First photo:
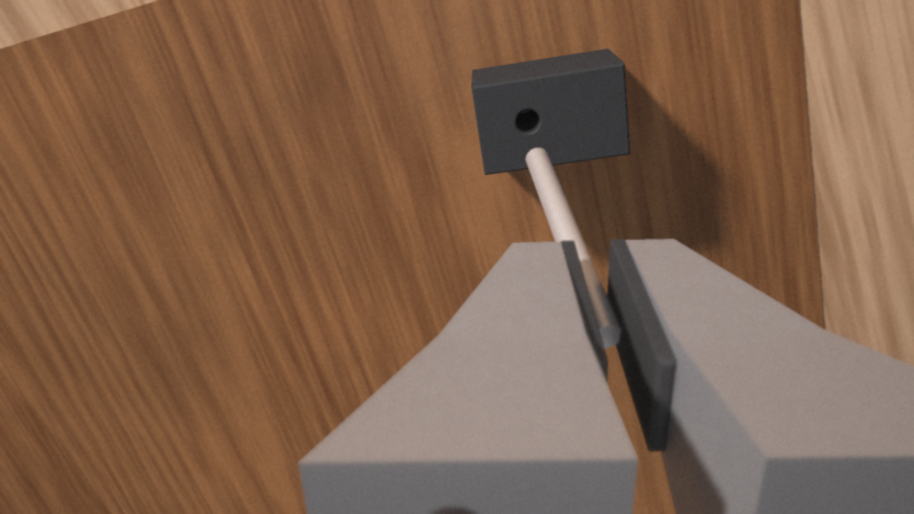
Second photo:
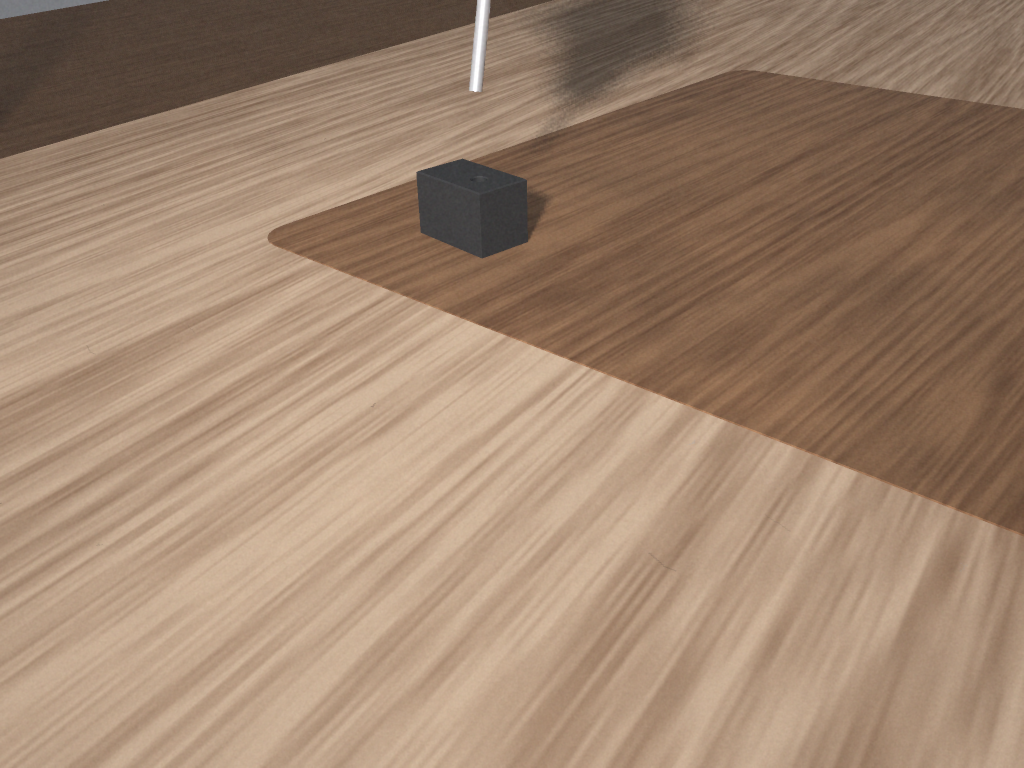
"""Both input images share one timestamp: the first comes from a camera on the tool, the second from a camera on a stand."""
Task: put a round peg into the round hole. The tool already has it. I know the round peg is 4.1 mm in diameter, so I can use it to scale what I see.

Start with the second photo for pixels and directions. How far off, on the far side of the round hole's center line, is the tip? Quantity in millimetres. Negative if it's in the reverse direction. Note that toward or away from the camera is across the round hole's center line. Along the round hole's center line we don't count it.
-0.1
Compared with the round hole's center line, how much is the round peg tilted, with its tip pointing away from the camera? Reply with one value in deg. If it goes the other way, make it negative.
-14.3
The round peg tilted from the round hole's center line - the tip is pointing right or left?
Left
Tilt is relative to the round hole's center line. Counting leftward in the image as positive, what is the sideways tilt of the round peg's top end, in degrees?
-8.1°
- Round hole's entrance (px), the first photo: (528, 121)
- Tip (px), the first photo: (536, 157)
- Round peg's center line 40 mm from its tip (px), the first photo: (595, 309)
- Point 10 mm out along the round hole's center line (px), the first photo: (531, 133)
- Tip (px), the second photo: (475, 91)
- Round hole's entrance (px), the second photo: (479, 178)
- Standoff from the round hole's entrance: 27.3 mm
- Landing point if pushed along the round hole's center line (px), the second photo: (479, 179)
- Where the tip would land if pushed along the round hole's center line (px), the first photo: (527, 121)
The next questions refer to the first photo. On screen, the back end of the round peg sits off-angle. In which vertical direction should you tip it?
Up
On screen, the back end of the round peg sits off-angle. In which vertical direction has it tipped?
Down
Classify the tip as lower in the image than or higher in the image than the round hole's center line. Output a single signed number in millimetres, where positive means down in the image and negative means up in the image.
0.0
